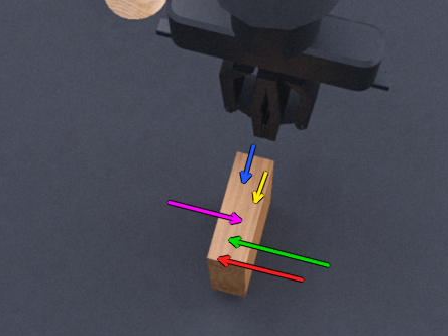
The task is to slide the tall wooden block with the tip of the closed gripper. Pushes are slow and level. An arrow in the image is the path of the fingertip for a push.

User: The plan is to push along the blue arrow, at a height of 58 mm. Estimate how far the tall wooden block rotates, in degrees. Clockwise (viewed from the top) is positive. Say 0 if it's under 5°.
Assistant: 0
